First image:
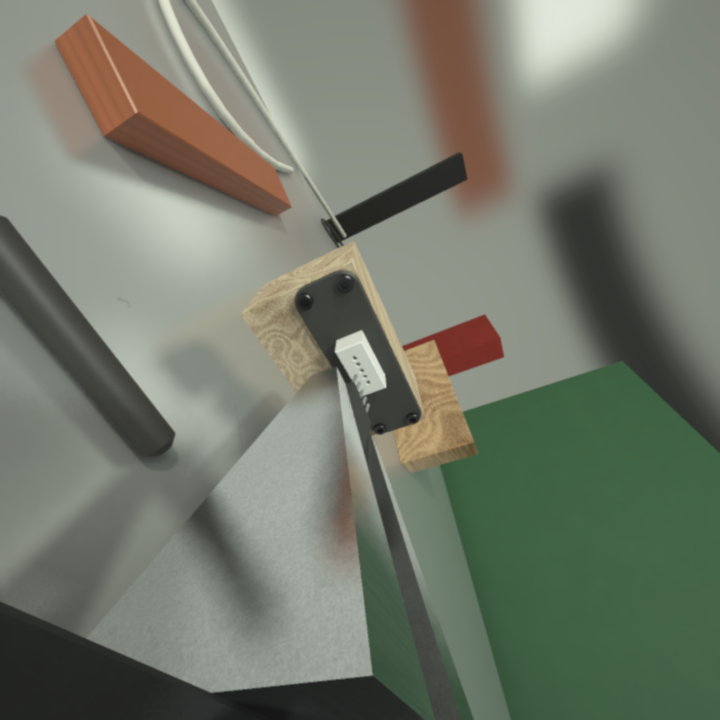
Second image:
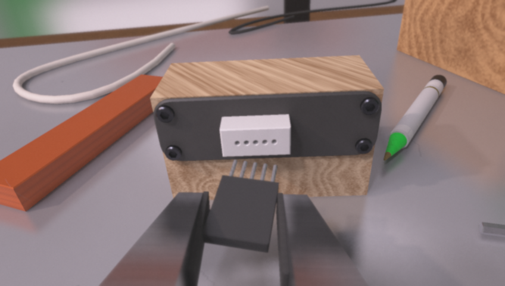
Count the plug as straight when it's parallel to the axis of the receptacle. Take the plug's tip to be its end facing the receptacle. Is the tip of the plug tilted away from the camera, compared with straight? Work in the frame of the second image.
No

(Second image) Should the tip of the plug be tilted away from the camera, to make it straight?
Yes

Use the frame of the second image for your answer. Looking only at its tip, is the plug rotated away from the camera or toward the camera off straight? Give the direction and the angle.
Toward the camera, 8°

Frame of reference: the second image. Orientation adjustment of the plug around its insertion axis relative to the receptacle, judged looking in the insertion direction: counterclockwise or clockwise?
counterclockwise

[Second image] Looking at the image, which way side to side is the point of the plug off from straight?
Right
